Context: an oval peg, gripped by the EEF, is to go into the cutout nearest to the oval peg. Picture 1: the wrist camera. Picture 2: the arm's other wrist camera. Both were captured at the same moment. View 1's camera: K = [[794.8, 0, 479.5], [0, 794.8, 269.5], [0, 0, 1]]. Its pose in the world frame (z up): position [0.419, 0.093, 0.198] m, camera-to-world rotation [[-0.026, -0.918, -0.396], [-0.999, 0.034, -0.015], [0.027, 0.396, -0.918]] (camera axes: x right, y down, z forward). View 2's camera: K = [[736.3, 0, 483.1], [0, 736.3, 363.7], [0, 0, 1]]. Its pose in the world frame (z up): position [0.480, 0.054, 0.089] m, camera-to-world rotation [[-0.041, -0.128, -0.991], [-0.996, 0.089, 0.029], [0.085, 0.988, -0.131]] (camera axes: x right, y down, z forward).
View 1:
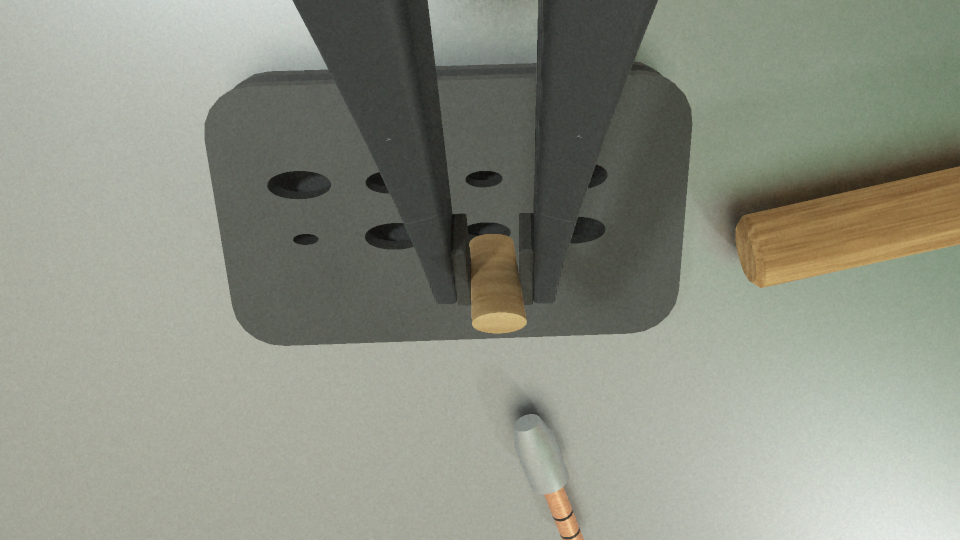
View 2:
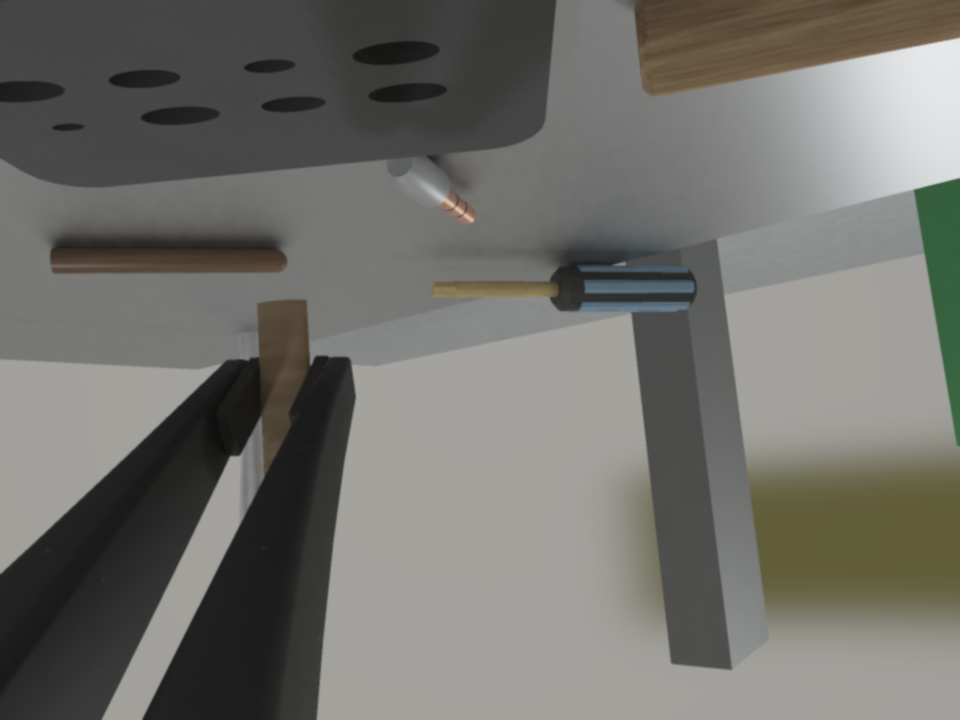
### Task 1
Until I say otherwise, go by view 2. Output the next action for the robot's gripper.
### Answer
It's lined up and straight, so guide it straight in.
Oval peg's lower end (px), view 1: (491, 242)
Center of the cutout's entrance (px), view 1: (484, 179)
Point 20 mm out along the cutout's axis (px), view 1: (487, 206)
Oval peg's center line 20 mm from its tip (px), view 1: (495, 287)
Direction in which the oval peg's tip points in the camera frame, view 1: [-0.02, -0.40, 0.92]
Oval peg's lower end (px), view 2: (282, 302)
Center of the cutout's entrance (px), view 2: (269, 66)
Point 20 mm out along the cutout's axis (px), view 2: (275, 179)
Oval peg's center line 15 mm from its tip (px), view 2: (286, 395)
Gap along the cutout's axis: 41 mm
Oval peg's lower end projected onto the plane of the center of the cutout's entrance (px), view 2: (270, 66)
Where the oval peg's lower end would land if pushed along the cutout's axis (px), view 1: (484, 178)
